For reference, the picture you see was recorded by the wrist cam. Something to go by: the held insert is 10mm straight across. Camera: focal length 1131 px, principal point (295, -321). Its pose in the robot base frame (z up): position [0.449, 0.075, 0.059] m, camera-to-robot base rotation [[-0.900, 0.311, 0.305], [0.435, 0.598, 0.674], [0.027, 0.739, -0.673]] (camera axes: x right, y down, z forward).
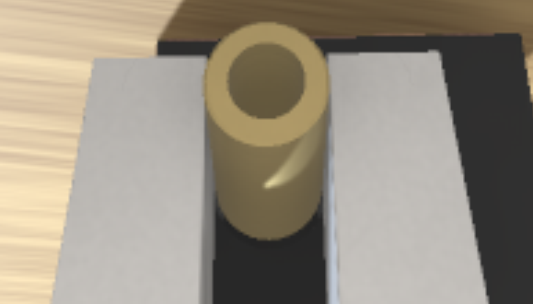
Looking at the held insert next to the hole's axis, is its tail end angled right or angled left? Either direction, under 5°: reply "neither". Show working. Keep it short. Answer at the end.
Tip at (269, 182)
20 mm back along its center line: (266, 97)
If it were straight, that would be at (268, 96)
The difference has a component of 1.3 px left
At about 12.43 px/mm, that's 1.3 / 12.43 = 0.1 mm
Its tail end leans asin(0.1 / 20) = 0° that way
Final answer: neither

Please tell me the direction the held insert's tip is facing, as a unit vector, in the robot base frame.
[0.44, 0.90, 0.00]

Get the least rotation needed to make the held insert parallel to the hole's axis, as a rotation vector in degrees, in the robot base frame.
[0, 0, 0]
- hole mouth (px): (270, 188)
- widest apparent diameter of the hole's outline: 118 px
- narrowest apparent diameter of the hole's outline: 112 px
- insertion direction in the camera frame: [-0.01, 0.67, 0.74]
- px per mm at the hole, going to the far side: 11.0
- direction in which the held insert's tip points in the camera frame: [-0.01, 0.67, 0.74]
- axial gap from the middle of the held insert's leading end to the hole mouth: 1.3 mm
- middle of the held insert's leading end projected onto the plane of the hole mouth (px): (269, 187)
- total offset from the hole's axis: 0.2 mm
